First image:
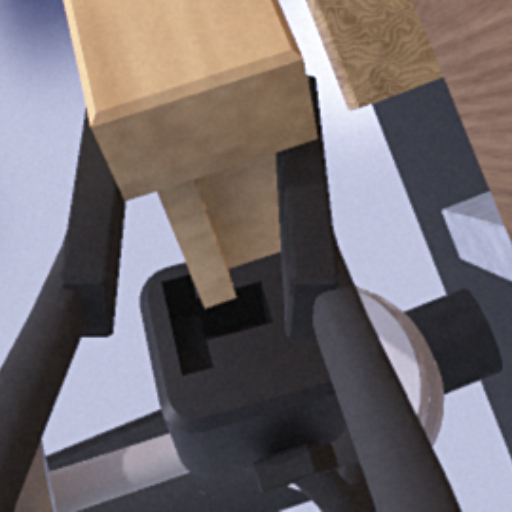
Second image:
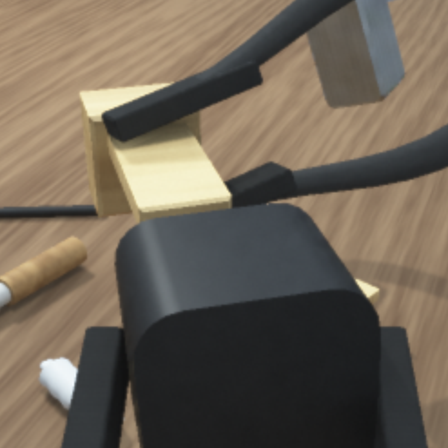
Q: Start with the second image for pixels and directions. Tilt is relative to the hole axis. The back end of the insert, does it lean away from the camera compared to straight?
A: No
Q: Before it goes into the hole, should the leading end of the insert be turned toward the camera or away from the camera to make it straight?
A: toward
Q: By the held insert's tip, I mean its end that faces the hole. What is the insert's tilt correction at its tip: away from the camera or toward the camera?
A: The tip needs 5.8° toward the camera.
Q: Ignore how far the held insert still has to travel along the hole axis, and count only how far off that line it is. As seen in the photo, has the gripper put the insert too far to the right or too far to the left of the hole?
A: It has put it too far to the right.
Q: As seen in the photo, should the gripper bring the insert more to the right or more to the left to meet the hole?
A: It should bring it more to the left.
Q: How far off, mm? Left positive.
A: -0.9 mm
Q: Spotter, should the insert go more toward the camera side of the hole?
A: Yes
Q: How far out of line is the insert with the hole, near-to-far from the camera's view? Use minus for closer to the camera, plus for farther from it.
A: +6.2 mm
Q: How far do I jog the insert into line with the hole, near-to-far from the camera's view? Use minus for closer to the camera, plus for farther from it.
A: -6.2 mm
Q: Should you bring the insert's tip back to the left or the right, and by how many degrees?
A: The left, 2.8°
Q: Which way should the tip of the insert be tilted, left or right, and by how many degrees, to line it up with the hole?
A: Left, 2.8 degrees
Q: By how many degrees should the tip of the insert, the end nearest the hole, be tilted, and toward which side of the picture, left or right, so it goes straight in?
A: 2.8° to the left
